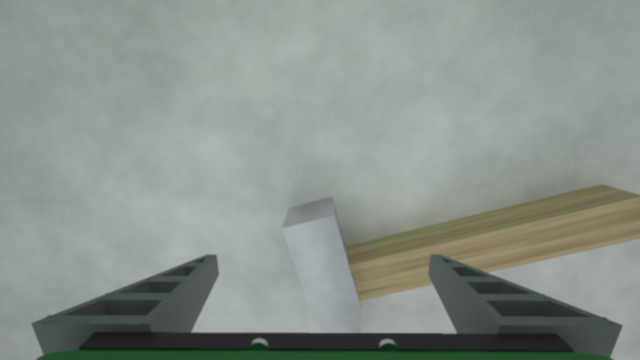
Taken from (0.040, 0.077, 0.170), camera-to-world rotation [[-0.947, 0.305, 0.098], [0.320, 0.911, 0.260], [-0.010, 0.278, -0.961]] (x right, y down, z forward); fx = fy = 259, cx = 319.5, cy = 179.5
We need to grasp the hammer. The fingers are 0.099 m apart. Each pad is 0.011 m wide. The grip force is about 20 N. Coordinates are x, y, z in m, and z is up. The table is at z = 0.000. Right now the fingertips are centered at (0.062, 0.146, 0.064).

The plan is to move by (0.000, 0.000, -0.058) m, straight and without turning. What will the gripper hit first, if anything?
Nothing

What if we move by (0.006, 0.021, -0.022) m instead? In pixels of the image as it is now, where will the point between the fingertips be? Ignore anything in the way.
(325, 274)

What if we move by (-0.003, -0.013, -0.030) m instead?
(320, 212)

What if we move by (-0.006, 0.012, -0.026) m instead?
(340, 251)
